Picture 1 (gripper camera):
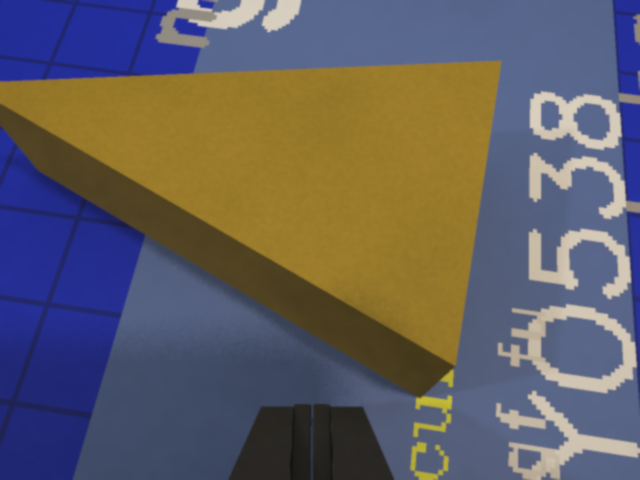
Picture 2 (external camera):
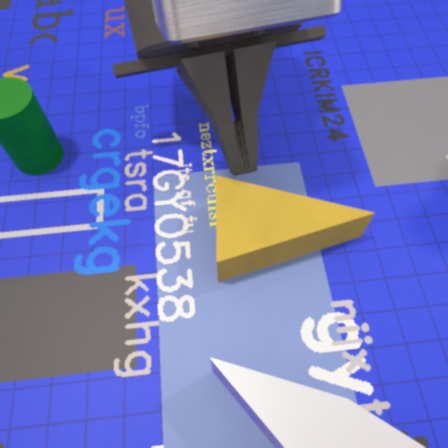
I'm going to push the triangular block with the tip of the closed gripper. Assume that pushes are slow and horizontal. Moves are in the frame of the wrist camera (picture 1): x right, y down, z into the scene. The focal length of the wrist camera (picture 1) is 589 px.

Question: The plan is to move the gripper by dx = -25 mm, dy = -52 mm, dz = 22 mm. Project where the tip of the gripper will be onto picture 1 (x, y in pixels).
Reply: (175, 101)

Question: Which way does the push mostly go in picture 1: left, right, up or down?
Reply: up

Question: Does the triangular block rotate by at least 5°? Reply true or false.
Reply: true
